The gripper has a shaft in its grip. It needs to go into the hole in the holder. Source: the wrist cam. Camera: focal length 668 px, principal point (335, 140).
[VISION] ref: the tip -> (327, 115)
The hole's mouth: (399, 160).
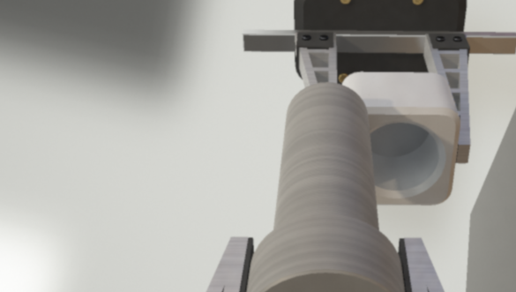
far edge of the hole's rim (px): (400, 193)
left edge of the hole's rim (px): (358, 164)
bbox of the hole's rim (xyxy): [358, 125, 439, 193]
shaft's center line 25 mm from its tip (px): (326, 157)
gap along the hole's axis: 1.5 mm
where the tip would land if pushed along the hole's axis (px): (327, 113)
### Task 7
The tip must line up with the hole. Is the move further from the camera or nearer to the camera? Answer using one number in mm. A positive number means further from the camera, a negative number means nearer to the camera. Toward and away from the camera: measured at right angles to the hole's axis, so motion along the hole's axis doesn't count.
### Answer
21.0
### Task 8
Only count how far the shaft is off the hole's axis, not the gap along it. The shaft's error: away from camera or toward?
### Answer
Toward the camera.
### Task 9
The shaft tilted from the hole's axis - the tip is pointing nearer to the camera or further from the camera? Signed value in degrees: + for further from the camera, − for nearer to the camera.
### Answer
0
